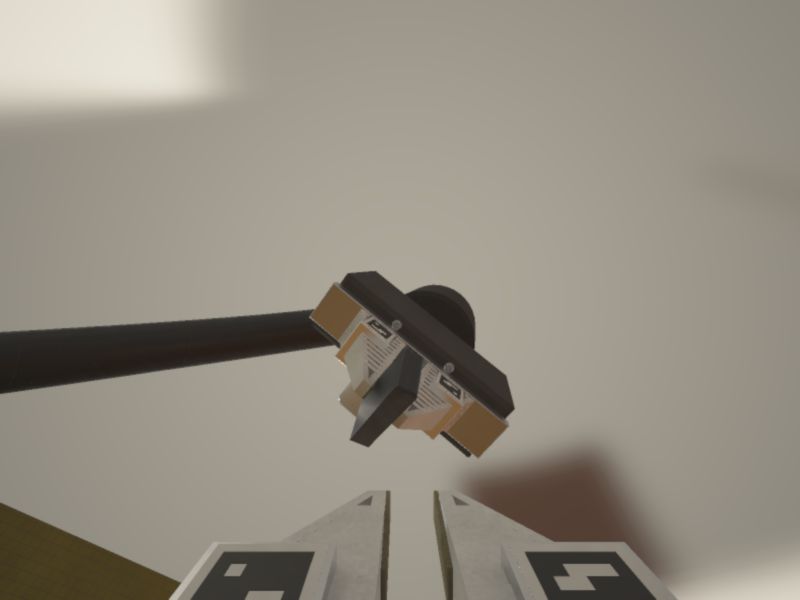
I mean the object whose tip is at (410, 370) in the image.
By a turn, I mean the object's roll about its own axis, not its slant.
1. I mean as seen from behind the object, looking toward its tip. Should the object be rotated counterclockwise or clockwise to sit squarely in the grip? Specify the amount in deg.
20° counterclockwise
